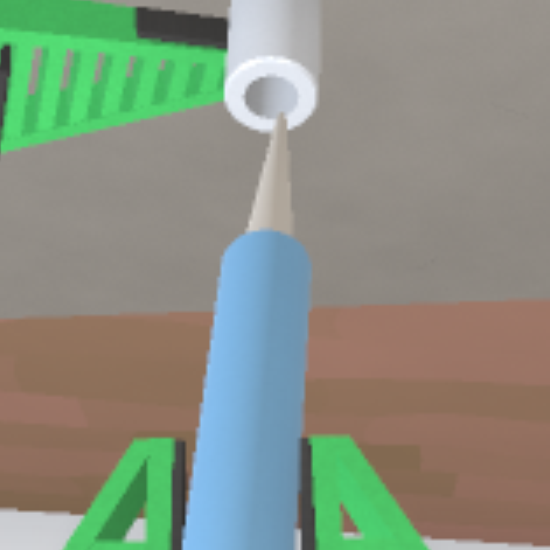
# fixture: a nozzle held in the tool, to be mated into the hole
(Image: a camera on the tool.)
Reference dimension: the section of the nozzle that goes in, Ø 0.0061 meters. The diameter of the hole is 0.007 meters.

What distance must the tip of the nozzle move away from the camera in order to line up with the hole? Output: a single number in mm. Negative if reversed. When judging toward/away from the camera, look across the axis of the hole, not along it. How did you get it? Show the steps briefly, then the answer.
Tip at [281, 117], hole at [271, 97]
Gap along the axis ≈ 2.2 mm
Pushed straight in, it lands at [281, 105]
Its miss has a component of 7.0 px farther from the camera
Scale that way ≈ 6.13 px/mm
Offset = 7.0 / 6.13 = 1.1 mm
Final answer: -1.1

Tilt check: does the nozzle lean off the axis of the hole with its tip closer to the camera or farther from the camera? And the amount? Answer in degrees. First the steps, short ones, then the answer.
If it were straight, the nozzle would be seen about 42° from end-on
It's seen about 28° from end-on
Its back end leans 42 - 28 = 14° closer to the camera, so its tip points farther from the camera
Final answer: farther, 14°

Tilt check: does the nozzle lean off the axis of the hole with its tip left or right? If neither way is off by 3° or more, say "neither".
neither

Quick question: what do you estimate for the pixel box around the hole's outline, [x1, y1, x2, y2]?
[244, 75, 298, 118]

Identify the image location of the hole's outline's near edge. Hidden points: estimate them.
[272, 75]

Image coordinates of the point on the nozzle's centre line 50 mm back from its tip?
[258, 353]

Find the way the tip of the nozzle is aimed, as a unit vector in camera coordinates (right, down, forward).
[0.08, -0.70, 0.71]

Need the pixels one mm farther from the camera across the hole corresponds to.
6.2

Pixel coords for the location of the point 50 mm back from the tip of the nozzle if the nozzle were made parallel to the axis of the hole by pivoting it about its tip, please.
[268, 434]
